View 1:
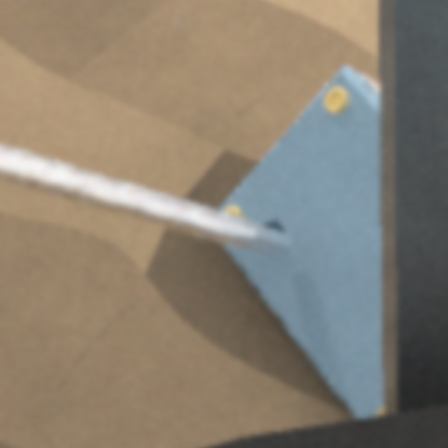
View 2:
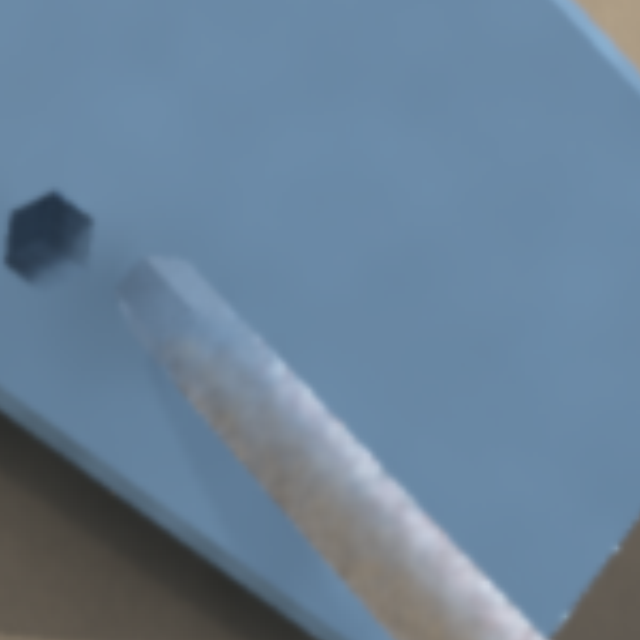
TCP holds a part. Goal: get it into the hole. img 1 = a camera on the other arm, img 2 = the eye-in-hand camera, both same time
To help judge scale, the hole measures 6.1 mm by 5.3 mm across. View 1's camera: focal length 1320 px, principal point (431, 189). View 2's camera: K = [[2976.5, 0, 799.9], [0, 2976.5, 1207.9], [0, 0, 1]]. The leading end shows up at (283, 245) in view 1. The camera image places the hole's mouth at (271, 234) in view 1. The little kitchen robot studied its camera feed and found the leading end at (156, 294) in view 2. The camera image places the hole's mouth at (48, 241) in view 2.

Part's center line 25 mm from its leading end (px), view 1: (183, 216)
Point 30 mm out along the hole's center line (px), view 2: (299, 421)
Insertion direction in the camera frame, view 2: [-0.60, -0.52, 0.62]
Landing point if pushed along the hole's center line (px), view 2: (132, 277)
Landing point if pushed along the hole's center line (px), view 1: (292, 249)

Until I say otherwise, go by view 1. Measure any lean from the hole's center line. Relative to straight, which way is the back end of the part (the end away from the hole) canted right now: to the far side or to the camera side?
Far side

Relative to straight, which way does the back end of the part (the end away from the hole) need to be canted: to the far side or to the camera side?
Camera side

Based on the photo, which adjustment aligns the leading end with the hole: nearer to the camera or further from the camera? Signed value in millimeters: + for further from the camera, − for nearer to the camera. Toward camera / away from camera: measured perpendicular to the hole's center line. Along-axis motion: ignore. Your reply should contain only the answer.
5.8

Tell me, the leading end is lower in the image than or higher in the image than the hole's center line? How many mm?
1.3 mm lower

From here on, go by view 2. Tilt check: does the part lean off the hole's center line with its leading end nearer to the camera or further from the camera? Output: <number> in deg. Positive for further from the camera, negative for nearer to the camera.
8.0

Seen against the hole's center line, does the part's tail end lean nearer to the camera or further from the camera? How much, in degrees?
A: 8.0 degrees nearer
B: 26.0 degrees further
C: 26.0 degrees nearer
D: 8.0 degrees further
A
